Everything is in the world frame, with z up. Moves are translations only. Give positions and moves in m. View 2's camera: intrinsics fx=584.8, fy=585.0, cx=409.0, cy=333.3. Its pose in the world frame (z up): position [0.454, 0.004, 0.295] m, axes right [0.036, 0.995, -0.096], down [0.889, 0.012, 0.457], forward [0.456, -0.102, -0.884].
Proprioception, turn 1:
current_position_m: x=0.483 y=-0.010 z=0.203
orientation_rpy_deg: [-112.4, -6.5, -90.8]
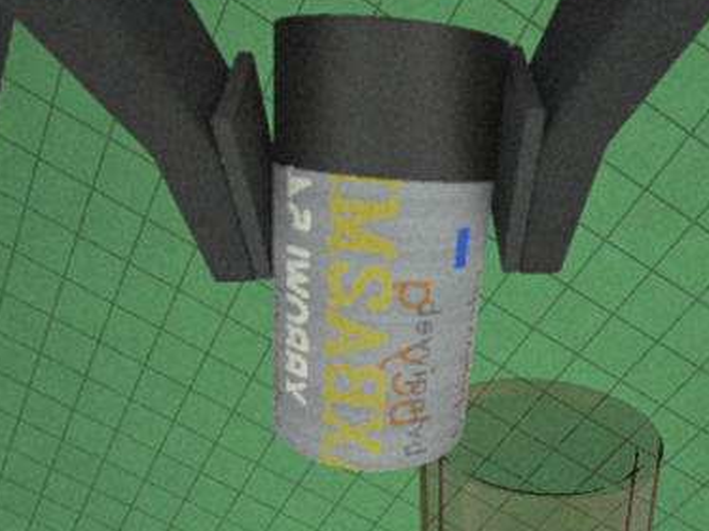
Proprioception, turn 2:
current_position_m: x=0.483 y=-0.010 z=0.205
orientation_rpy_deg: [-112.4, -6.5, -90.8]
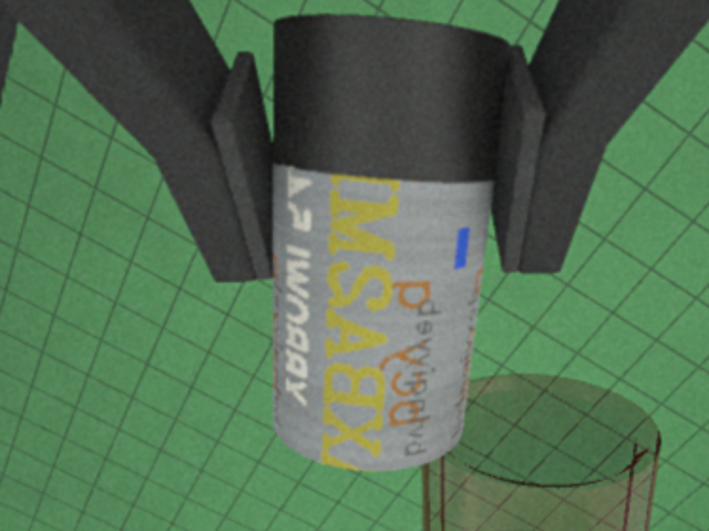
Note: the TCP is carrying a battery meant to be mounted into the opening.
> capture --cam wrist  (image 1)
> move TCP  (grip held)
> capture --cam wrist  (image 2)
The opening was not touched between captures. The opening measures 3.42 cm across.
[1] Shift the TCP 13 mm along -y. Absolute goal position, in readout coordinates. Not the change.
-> x=0.483 y=-0.023 z=0.205
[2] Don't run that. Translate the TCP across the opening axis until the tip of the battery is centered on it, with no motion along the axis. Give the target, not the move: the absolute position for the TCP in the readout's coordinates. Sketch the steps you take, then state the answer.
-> Now at x=0.483 y=-0.010 z=0.205
Move by x=0.000 y=0.029 z=-0.004
x: 0.483 + 0.000 = 0.483
y: -0.010 + 0.029 = 0.019
z: 0.205 - 0.004 = 0.201
Answer: x=0.483 y=0.019 z=0.201
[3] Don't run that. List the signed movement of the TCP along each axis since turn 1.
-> x=0.000 y=0.000 z=0.002
